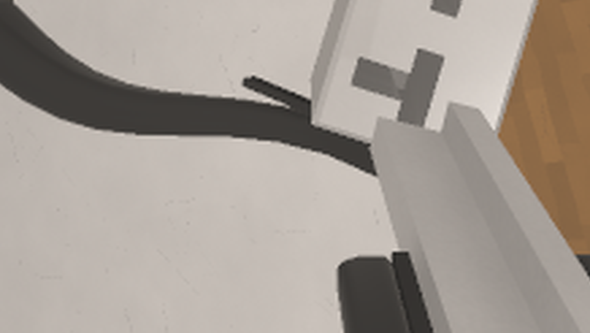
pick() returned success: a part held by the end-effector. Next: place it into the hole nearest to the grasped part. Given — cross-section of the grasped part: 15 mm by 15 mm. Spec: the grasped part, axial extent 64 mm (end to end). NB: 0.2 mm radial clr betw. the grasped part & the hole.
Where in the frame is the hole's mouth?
[393, 83]

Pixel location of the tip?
[420, 142]

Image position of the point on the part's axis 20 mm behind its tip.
[446, 203]

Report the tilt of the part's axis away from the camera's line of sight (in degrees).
24

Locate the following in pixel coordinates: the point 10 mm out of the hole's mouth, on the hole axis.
[399, 98]

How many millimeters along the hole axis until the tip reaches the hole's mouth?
30.3 mm

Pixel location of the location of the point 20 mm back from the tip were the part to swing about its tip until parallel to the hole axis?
[438, 192]

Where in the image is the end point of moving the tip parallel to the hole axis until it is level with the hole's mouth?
[400, 88]

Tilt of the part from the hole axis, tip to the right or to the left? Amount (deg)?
1° left

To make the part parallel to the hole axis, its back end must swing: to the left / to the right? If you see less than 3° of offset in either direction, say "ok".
ok

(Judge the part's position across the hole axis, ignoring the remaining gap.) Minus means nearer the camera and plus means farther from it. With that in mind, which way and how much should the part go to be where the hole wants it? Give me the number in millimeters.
-1.3 mm

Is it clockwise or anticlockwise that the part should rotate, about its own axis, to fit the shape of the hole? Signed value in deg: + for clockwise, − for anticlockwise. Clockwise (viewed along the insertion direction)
3

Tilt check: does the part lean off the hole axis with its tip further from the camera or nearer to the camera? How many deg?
5° nearer

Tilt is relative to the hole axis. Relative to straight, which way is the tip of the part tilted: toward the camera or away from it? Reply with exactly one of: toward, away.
toward

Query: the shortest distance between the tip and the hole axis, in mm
1.6
